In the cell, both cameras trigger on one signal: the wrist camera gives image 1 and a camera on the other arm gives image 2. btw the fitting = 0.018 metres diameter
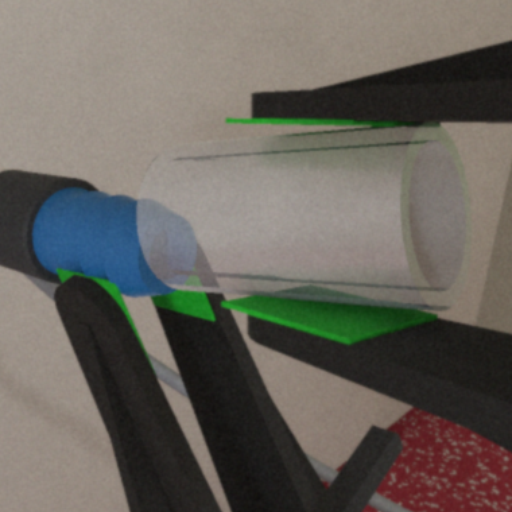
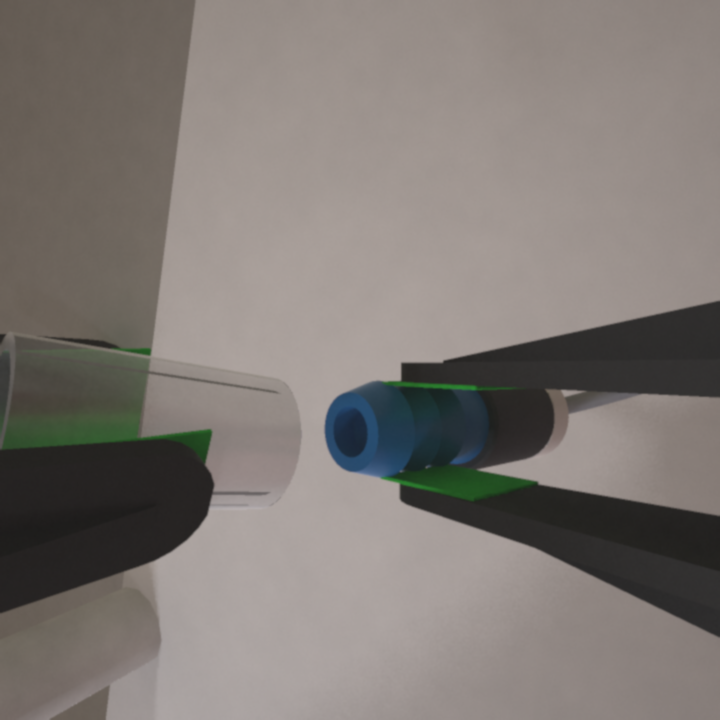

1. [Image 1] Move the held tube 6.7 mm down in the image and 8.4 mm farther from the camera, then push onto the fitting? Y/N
No. Tilt the held tube's rear end 8° down in the image and 5° closer to the camera, pivoting on its leading end. Then make that move, and slide it straight on.
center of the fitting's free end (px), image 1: (168, 253)
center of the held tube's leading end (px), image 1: (185, 215)
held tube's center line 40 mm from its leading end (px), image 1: (434, 214)
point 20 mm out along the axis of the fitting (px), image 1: (255, 273)
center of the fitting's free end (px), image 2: (349, 431)
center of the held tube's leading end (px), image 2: (264, 441)
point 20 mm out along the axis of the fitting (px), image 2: (252, 441)
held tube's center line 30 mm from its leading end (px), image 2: (81, 426)
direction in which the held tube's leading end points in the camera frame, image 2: [0.75, 0.17, 0.65]
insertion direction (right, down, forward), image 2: [0.73, 0.02, 0.69]
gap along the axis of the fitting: 10.8 mm
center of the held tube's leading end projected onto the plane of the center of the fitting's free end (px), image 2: (312, 436)
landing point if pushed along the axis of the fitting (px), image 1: (140, 208)

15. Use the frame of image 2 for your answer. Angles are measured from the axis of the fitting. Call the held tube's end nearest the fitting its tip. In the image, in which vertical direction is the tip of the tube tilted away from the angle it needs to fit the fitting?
Down
